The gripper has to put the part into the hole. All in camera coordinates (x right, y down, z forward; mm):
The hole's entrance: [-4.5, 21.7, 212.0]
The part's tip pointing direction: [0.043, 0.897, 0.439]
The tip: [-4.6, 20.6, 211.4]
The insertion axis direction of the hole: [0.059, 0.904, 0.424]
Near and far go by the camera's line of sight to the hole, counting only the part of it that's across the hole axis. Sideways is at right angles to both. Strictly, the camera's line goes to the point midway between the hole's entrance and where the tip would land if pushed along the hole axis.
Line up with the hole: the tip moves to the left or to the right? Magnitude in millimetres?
0.0 mm
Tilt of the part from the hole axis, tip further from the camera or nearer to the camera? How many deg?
Further, 1 degree
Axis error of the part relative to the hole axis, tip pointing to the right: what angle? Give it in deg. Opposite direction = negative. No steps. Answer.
-1
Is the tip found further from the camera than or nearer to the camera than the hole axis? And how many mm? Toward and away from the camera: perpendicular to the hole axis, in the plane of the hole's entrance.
Nearer, 0.1 mm
